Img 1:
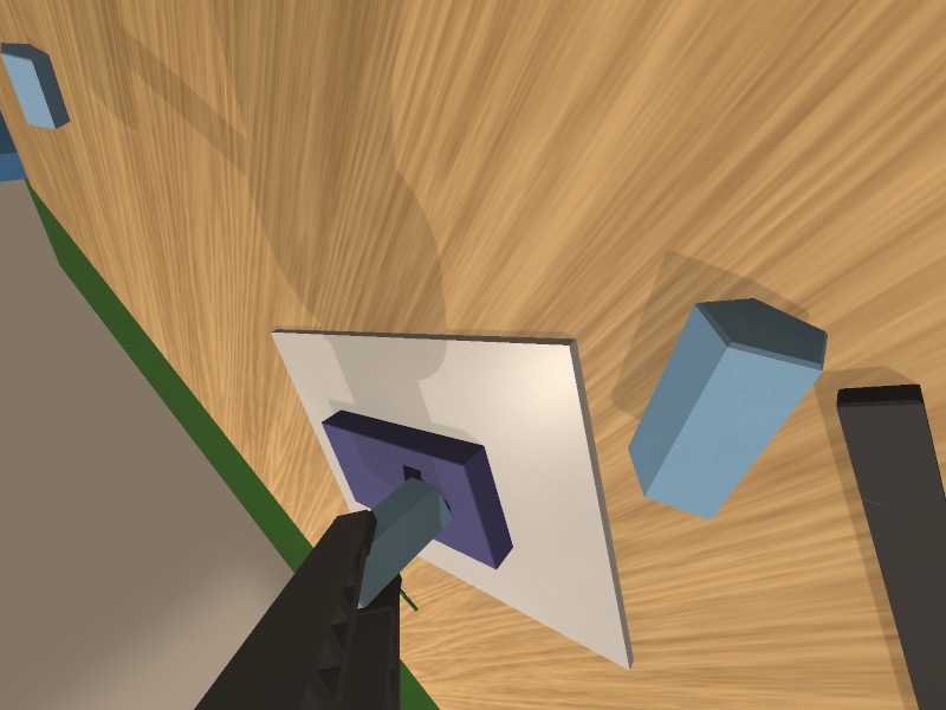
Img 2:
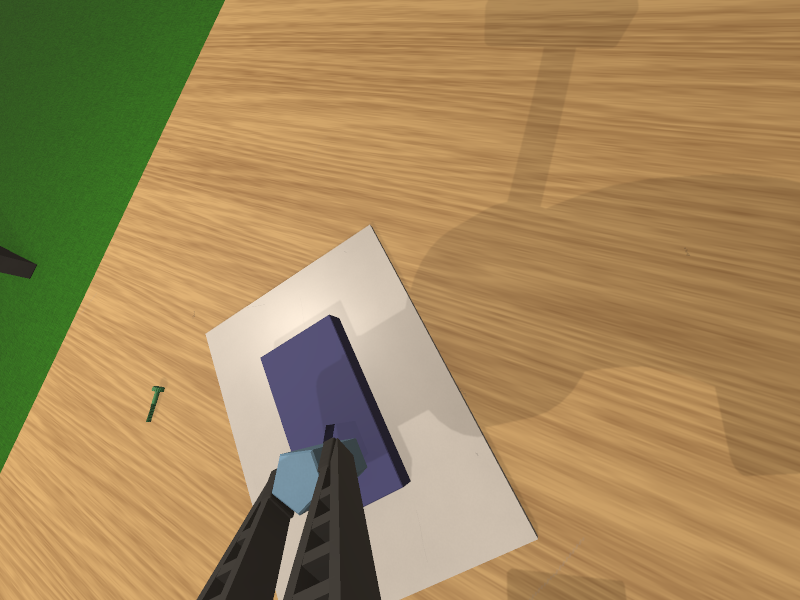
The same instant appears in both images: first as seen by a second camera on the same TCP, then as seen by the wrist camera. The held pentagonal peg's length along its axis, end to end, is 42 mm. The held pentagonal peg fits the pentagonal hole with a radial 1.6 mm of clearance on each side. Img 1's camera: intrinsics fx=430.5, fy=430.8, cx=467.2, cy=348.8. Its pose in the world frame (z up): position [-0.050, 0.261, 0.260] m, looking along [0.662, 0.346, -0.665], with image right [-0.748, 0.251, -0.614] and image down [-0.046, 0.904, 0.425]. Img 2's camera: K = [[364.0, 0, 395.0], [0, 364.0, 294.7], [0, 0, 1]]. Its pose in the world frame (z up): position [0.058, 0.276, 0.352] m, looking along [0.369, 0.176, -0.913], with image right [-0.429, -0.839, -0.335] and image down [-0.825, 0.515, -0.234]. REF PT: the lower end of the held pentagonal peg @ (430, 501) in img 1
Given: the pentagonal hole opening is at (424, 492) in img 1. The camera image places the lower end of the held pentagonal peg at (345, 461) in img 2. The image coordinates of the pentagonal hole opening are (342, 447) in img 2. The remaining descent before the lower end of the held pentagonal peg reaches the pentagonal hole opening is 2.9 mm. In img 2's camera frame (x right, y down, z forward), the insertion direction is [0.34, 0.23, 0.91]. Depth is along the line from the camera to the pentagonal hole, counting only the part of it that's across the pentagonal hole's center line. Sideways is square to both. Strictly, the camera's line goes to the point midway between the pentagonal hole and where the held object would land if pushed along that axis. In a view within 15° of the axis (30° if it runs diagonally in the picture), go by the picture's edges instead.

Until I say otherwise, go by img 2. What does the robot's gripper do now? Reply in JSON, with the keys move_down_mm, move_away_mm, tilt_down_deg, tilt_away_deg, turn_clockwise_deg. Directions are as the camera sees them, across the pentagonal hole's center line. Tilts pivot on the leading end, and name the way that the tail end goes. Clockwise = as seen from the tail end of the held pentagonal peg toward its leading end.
{"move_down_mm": -6.4, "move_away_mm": 1.0, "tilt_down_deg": 0, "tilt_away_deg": 3, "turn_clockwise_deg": 0}
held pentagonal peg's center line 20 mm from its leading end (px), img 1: (392, 536)
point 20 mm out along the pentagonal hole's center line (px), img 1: (387, 527)
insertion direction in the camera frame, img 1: [0.61, -0.43, 0.66]
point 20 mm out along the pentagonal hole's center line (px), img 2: (321, 453)
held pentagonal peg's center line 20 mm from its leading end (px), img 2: (325, 468)
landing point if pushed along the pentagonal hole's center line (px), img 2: (348, 460)
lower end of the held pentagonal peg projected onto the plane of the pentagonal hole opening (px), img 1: (435, 496)
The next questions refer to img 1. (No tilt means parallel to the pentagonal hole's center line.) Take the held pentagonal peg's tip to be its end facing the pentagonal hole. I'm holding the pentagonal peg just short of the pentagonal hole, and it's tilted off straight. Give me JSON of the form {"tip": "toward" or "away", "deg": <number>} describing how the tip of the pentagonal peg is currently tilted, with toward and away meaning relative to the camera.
{"tip": "away", "deg": 2}
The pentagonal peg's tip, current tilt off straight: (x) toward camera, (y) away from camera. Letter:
y
